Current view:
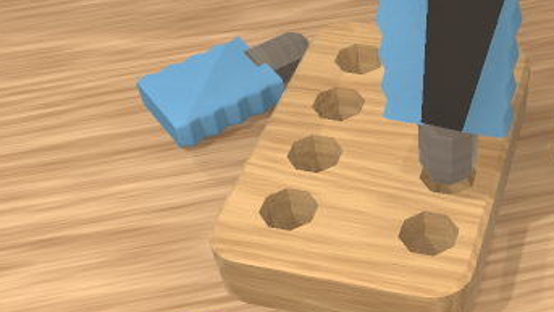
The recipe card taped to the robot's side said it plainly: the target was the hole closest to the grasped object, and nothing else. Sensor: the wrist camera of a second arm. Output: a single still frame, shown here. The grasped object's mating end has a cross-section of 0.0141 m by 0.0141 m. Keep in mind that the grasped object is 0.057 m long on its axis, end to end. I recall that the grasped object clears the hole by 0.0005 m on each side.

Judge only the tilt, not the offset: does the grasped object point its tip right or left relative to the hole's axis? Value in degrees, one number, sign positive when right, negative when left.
1

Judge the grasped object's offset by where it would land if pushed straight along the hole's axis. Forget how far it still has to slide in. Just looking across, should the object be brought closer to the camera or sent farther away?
farther away
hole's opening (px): x=448, y=174
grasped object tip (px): x=448, y=171
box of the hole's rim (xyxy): [420, 155, 476, 194]
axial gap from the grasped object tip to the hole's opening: 0.008 m
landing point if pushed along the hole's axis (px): x=447, y=194
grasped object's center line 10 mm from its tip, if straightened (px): x=448, y=141
